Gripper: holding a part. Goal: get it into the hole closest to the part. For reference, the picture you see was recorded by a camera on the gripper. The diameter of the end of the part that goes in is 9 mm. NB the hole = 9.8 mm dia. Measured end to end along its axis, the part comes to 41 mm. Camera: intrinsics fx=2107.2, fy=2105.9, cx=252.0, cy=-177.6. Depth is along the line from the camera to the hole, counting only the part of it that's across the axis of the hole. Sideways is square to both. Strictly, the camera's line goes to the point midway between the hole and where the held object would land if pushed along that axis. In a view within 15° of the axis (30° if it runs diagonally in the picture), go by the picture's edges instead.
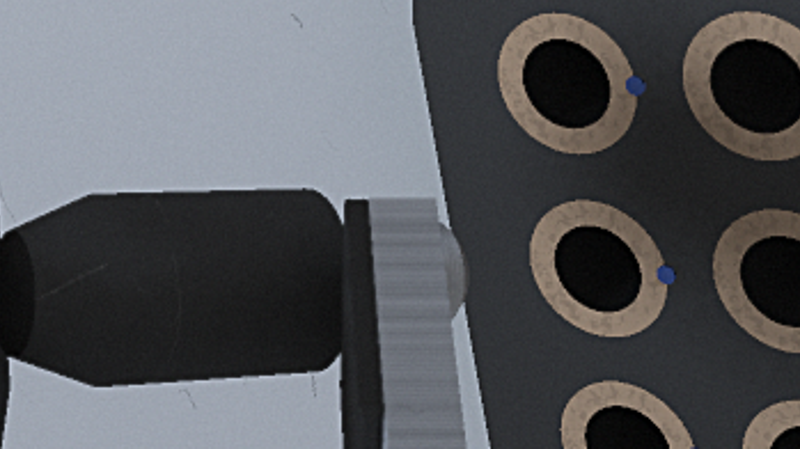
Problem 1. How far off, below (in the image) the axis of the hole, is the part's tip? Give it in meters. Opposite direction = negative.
0.0057

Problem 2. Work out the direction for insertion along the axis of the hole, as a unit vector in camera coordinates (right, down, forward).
[0.53, -0.25, 0.81]

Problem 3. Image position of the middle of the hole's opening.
[566, 83]

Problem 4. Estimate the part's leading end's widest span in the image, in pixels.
73 px

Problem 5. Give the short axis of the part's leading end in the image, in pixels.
39 px

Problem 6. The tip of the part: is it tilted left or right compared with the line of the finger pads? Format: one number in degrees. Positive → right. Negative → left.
62

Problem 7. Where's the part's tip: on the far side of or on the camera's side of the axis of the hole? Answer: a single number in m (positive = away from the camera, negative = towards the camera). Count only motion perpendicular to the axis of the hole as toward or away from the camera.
-0.0009

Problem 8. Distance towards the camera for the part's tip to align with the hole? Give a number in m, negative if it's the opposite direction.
-0.0009

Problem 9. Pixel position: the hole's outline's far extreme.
[537, 110]

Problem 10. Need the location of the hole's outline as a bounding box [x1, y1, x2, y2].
[522, 39, 610, 128]

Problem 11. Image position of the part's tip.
[449, 273]

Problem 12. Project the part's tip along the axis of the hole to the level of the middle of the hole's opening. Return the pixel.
[610, 121]

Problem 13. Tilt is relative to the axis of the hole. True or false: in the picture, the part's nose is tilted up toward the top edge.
False

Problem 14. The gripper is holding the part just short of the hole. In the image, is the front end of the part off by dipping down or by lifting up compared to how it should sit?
down

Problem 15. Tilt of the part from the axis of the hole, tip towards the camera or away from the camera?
towards

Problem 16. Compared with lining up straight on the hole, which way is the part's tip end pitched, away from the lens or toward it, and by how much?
Toward the lens, 13°

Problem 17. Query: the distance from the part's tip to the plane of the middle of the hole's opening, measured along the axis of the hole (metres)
0.0361 m
